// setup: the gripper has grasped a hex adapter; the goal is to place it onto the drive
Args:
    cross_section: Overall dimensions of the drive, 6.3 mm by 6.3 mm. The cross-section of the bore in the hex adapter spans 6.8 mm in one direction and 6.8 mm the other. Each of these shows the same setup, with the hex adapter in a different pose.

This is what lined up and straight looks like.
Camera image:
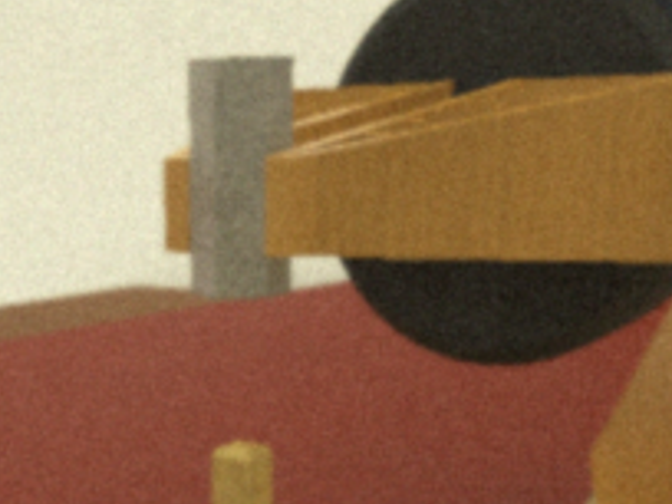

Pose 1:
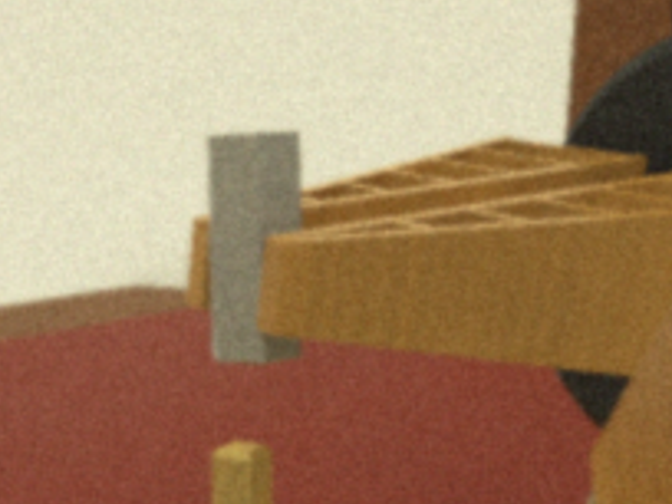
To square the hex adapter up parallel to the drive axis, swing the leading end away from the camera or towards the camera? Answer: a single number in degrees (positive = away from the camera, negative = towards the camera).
0.7
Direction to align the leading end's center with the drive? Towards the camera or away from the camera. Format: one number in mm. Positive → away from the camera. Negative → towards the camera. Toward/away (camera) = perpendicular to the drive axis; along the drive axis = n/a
-4.3
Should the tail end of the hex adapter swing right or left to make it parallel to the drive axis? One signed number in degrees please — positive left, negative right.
-1.1
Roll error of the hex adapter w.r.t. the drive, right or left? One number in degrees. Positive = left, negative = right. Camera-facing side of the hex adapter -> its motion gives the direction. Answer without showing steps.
23.5

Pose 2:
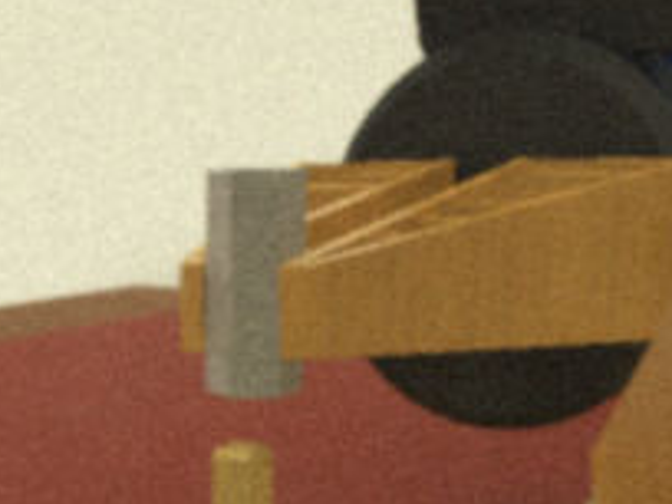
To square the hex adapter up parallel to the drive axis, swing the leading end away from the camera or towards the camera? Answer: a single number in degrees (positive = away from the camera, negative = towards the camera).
0.0
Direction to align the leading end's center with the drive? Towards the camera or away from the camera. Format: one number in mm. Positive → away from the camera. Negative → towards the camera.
-3.1
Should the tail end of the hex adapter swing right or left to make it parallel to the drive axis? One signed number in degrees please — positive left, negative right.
0.6
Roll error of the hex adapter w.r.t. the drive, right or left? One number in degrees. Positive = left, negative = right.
0.0

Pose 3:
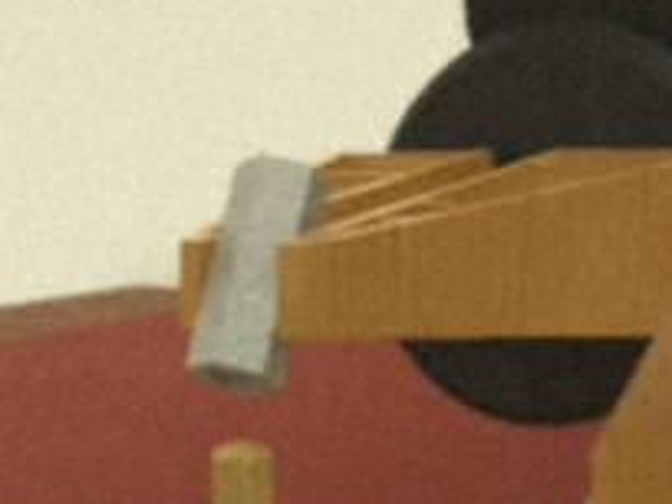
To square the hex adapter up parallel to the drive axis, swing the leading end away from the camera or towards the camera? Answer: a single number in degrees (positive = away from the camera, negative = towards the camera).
25.0
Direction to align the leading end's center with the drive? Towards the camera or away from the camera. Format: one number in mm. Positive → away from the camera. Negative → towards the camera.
1.1
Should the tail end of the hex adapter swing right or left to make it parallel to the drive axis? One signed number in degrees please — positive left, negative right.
13.8
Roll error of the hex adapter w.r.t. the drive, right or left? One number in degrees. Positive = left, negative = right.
-1.6

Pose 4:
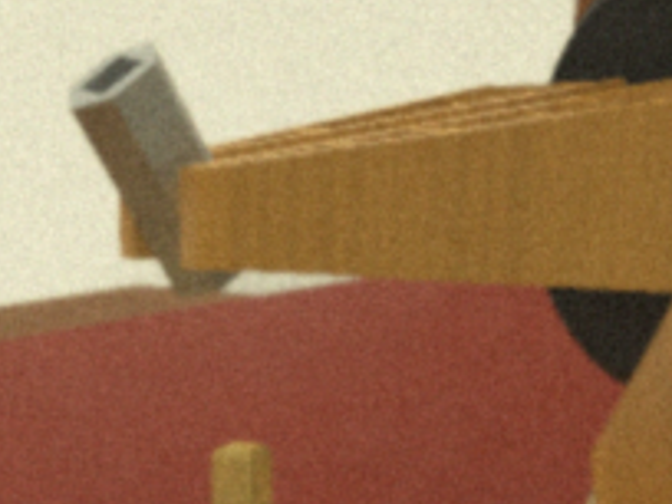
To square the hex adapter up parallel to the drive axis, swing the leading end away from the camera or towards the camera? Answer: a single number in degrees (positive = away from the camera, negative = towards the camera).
-24.7
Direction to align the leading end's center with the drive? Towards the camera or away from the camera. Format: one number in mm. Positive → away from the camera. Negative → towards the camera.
-0.8
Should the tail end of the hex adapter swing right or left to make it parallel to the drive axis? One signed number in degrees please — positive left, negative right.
-25.0
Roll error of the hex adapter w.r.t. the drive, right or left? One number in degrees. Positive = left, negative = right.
29.6

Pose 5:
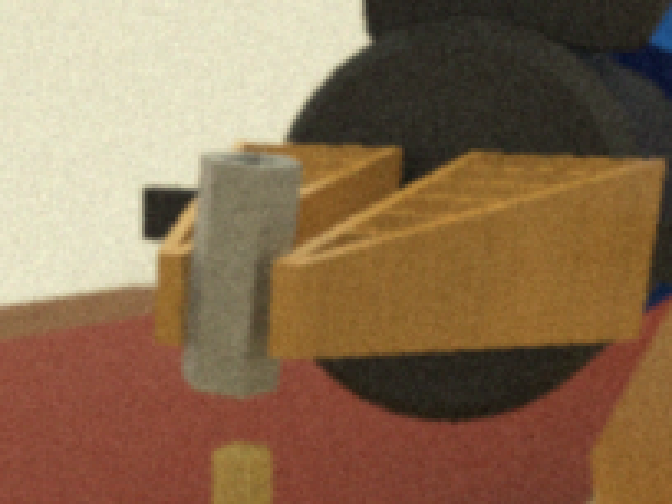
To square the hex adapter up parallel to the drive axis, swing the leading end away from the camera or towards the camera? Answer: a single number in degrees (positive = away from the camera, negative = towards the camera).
-6.1
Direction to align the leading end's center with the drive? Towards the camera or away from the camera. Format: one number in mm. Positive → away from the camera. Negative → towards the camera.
1.8
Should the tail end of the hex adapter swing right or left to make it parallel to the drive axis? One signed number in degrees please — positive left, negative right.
5.9
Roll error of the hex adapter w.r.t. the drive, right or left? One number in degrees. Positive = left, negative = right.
14.8

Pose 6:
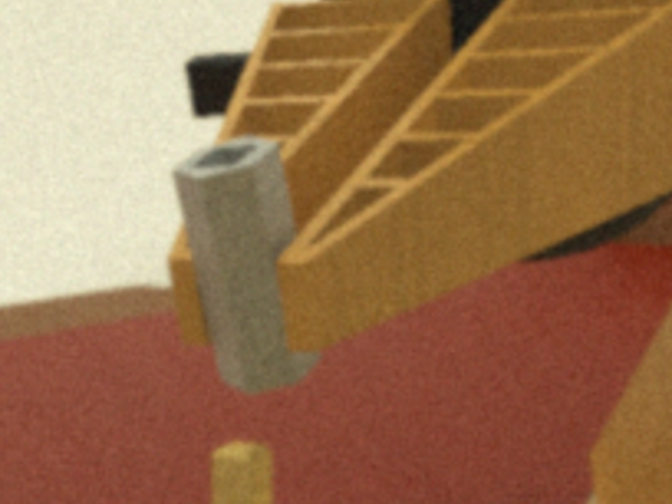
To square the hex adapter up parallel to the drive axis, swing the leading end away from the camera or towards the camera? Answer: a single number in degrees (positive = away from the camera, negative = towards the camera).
-15.0
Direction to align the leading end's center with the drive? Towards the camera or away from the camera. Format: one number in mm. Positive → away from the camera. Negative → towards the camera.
3.4
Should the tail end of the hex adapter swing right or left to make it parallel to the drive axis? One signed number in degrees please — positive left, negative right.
-11.7
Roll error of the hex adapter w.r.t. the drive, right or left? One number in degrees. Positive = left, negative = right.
-0.4
